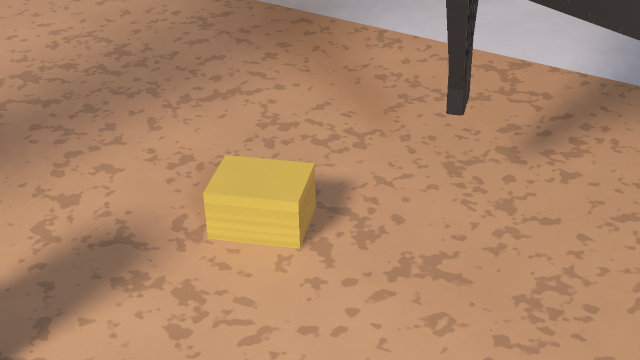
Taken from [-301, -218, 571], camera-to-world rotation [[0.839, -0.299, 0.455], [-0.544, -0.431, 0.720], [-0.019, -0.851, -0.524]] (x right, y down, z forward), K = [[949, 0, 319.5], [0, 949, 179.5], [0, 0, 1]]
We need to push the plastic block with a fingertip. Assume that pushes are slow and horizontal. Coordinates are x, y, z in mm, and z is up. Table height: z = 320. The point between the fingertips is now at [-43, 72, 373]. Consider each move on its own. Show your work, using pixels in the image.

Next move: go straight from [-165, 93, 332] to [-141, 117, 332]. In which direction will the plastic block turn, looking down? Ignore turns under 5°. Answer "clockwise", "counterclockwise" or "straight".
Center of mass: [261, 200]
Path: [203, 246] to [225, 205]
Looking along the push, its line passes 16 mm left of the center of mass.
Pushing on the left turns it clockwise.
Answer: clockwise

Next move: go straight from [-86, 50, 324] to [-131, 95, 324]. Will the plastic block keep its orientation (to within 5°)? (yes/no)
Center of mass: [261, 200]
Path: [407, 248] to [268, 233]
Looking along the push, its line passes 14 mm left of the center of mass.
Pushing on the left turns it clockwise.
Answer: no

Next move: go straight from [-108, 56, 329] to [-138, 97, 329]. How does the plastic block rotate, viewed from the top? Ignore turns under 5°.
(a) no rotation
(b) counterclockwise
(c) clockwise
Center of mass: [261, 200]
Path: [359, 250] to [253, 228]
Looking along the push, its line passes 17 mm left of the center of mass.
Pushing on the left turns it clockwise.
Answer: c
